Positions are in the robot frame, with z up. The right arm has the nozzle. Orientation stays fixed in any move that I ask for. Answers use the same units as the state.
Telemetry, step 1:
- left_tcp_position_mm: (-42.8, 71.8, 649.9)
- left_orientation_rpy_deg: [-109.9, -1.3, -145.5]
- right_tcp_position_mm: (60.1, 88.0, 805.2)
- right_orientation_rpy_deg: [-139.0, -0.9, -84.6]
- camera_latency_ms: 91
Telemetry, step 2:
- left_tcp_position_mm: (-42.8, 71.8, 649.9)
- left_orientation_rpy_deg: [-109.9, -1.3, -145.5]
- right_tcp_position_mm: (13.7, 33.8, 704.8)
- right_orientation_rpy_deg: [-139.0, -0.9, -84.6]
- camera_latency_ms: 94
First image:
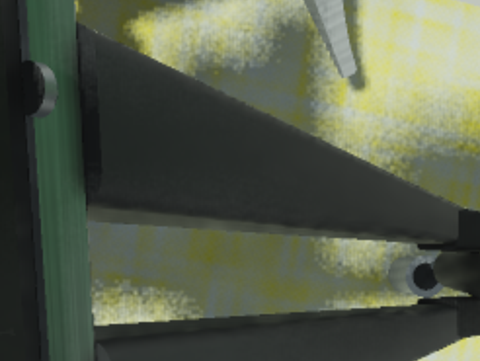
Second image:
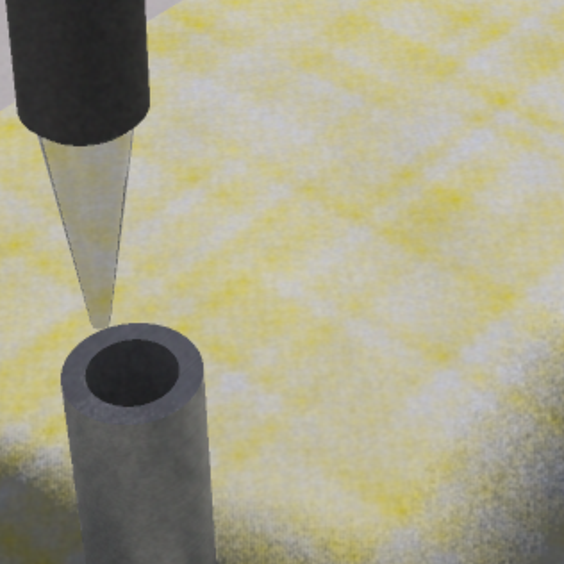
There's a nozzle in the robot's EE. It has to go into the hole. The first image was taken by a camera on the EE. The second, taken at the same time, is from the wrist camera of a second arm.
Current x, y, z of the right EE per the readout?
(13.7, 33.8, 704.8)
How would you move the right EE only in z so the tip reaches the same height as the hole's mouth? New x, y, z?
(13.7, 33.8, 695.2)
